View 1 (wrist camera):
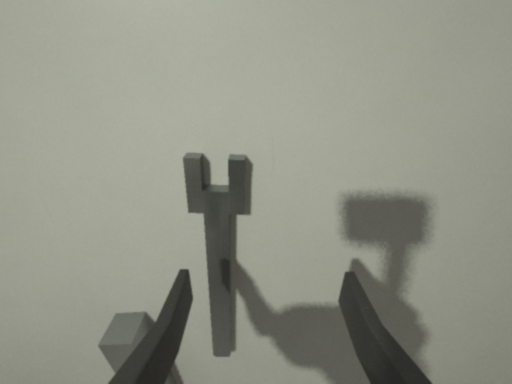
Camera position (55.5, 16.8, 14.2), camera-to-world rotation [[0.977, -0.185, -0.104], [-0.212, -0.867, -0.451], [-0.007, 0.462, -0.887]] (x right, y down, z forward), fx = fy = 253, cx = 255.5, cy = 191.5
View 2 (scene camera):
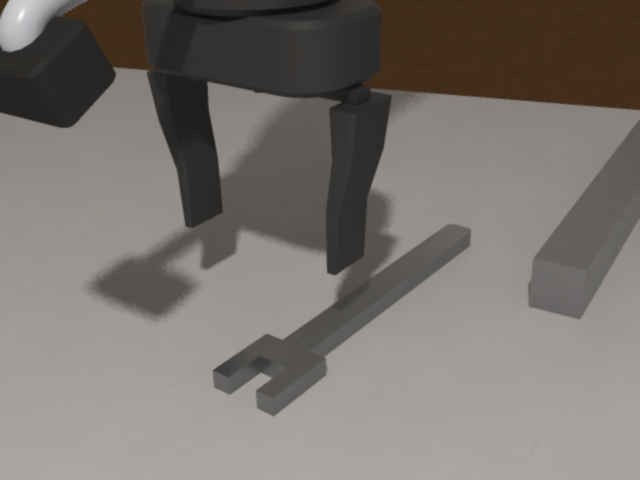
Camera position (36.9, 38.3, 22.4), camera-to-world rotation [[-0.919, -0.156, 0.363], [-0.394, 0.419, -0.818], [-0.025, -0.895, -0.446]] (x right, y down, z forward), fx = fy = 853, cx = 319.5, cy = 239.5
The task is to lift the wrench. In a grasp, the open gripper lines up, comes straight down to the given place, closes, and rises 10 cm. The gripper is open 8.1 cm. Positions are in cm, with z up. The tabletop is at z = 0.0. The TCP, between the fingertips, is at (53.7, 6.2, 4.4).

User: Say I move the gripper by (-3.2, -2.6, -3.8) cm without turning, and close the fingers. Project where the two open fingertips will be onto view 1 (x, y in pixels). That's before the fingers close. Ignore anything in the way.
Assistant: (173, 275) and (283, 276)

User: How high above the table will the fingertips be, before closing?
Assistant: 0.6 cm

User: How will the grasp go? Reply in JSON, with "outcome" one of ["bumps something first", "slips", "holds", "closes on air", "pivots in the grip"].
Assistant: {"outcome": "holds"}

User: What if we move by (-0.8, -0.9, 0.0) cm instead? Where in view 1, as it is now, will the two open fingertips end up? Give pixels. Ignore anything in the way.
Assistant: (182, 298) and (327, 300)

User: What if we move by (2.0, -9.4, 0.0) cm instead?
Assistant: (262, 374) and (378, 376)

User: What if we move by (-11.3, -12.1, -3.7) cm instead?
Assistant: (127, 362) and (214, 363)

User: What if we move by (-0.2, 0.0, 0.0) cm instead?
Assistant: (187, 285) and (336, 287)

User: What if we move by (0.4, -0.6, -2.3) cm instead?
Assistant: (208, 262) and (337, 263)

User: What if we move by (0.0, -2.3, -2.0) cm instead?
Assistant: (210, 285) and (334, 287)
